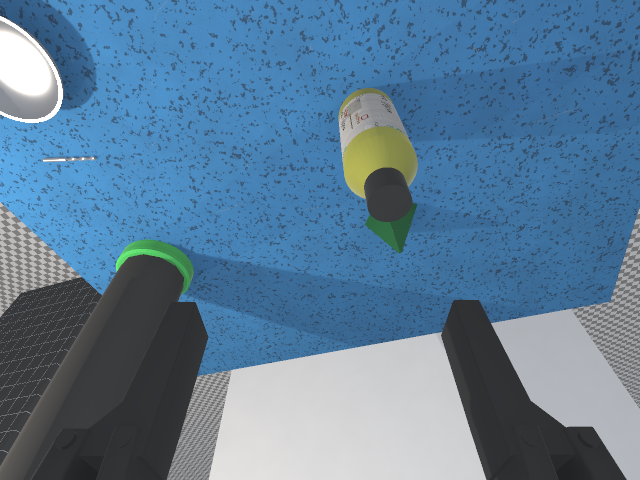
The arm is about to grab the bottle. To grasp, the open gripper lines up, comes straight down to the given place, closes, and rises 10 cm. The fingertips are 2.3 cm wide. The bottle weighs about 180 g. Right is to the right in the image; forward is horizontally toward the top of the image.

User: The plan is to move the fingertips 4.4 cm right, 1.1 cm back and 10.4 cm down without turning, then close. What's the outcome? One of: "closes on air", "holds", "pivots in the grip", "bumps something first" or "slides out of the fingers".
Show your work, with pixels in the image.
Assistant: Open fingertips: (317, 198) and (466, 197)
Their height above the table: 14.0 cm
Way in: clear.
The fingers overlap it by 0.6 cm from their tips.
Width at the pads: 2.7 cm
Once gripped, the pads press on it head-on.
Weight: about 180 g
Center of mass: (374, 145), 0.1 cm horizontally from the middle of where it's gripped
The pads can hold that.
Answer: holds

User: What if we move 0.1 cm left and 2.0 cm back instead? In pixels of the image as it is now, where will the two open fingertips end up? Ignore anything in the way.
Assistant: (210, 350) and (433, 349)

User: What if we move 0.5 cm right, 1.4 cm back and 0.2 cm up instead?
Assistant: (221, 344) and (452, 343)

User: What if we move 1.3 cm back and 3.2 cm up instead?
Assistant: (186, 420) and (464, 419)

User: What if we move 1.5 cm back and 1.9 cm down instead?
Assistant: (220, 306) and (427, 304)

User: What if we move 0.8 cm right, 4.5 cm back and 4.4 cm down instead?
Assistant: (254, 306) and (421, 304)

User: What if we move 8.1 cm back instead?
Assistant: (234, 413) and (411, 412)

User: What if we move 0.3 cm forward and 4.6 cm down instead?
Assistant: (225, 239) and (421, 237)

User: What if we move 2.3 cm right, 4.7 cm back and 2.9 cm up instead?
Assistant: (263, 448) and (494, 447)
